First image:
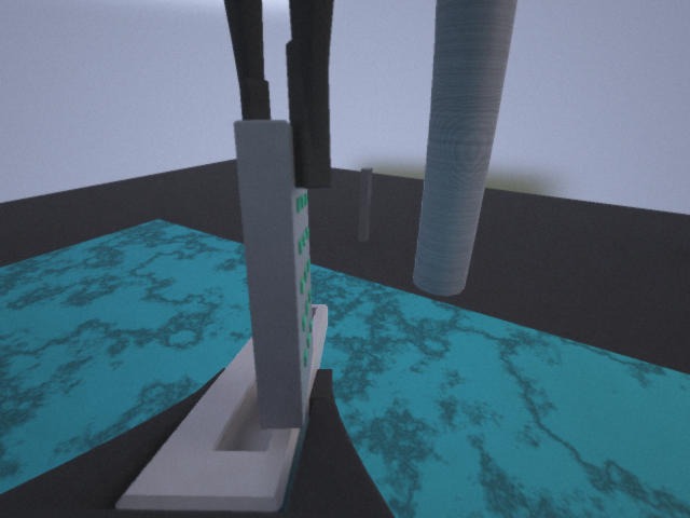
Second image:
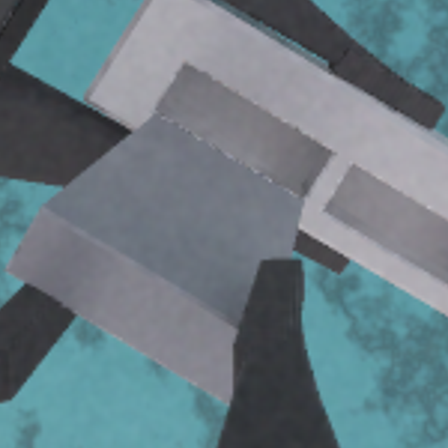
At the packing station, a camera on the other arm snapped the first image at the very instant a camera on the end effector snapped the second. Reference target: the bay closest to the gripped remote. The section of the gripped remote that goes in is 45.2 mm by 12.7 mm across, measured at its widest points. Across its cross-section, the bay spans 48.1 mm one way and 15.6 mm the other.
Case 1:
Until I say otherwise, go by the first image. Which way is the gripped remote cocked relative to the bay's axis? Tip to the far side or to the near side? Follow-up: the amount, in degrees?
7 degrees to the far side
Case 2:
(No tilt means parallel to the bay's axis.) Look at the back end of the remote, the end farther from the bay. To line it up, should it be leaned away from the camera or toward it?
Away
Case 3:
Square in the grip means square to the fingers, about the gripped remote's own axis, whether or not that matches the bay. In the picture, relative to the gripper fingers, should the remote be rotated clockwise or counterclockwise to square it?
It should be rotated counterclockwise.
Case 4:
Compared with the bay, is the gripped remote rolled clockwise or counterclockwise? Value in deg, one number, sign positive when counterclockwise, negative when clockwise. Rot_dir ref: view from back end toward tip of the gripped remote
2
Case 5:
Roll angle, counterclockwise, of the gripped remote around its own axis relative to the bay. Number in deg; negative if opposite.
2
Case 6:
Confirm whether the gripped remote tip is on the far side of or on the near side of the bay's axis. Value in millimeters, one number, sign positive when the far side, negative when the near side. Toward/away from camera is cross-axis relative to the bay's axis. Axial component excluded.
-3.3
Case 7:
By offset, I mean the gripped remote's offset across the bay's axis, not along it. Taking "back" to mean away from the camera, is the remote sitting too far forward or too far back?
too far forward
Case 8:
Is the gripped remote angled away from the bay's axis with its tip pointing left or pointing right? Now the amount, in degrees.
2 degrees right
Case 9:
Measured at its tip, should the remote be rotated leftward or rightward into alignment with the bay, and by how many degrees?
Leftward, 2°
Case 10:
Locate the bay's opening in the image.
[261, 403]
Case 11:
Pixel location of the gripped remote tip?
[291, 382]
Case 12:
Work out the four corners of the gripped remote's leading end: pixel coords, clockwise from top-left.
[285, 351], [311, 350], [301, 428], [263, 429]
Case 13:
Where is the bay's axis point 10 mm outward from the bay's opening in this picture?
[260, 377]
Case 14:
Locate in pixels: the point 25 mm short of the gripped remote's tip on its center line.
[288, 319]
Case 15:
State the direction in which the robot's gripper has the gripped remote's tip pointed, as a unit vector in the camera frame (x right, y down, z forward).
[0.01, 0.97, 0.24]
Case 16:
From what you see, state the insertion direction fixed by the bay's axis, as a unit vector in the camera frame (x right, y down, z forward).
[0.00, 0.99, 0.11]
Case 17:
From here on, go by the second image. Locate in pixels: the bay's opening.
[244, 132]
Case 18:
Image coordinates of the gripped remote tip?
[218, 176]
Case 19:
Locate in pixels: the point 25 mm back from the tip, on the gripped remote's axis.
[201, 204]
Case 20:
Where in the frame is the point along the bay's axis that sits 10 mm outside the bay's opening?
[244, 143]
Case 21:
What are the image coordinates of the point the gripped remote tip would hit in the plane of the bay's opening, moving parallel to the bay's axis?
[220, 166]
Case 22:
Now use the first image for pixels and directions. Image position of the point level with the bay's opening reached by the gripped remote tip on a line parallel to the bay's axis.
[292, 404]
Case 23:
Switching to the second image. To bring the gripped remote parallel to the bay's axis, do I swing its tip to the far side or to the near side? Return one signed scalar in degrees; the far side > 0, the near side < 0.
-4
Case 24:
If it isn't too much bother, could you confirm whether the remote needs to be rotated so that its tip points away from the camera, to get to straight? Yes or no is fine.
No
